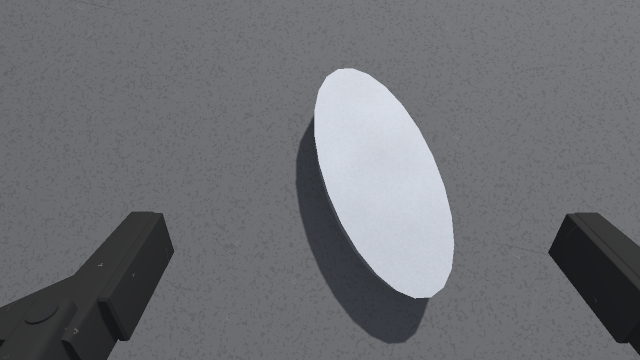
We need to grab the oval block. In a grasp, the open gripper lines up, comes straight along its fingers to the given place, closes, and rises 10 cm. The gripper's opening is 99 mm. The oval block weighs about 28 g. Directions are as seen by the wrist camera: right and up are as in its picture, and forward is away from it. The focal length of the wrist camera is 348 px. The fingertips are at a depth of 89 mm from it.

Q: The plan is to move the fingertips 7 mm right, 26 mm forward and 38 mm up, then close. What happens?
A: The fingers miss it, and close on air.

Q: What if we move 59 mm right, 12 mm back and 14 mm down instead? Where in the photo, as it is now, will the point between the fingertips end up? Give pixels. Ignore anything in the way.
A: [634, 303]

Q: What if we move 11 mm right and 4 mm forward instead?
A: [402, 230]
